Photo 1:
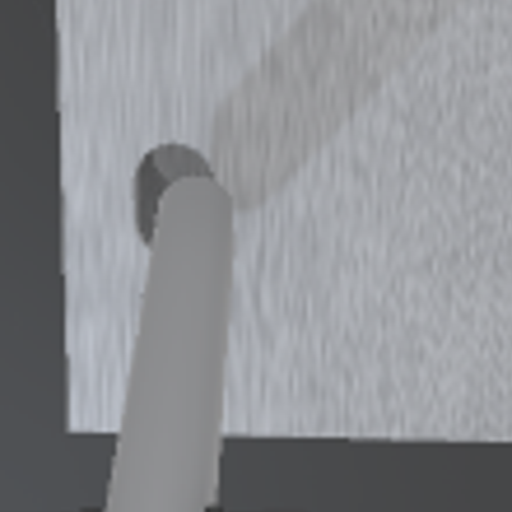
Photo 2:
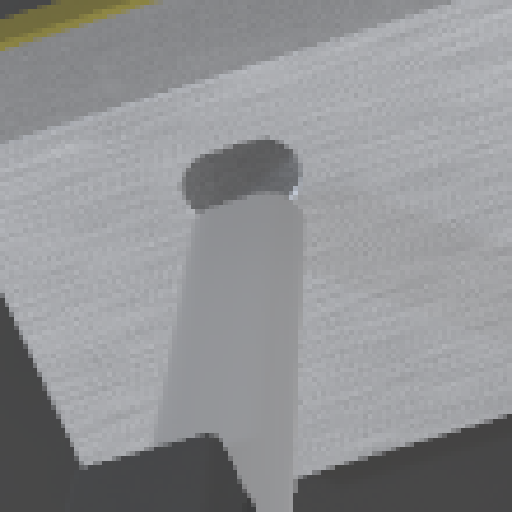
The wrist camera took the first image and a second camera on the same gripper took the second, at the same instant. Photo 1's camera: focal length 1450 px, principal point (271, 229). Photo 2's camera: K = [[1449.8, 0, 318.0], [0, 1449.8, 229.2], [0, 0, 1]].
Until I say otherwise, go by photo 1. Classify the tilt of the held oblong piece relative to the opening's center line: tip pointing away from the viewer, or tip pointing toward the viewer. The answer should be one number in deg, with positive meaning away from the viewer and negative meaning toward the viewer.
-7

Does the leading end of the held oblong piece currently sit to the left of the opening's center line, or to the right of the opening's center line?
Right

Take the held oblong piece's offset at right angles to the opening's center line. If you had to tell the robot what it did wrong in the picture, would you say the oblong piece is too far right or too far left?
I'd say it's too far right.
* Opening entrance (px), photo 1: (174, 201)
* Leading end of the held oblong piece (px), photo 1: (196, 228)
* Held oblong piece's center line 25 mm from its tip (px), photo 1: (186, 311)
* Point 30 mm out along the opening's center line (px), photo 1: (161, 275)
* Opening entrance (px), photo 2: (241, 181)
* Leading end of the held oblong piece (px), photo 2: (247, 231)
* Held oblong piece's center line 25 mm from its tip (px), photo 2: (237, 314)
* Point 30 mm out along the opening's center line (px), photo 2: (252, 269)
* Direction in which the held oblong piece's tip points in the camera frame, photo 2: [0.01, -0.48, 0.88]
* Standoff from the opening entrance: 9.5 mm
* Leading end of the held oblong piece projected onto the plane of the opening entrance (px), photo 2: (244, 204)
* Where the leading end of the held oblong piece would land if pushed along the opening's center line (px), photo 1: (199, 207)

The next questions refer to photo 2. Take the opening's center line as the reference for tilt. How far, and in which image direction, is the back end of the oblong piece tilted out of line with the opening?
7° to the left
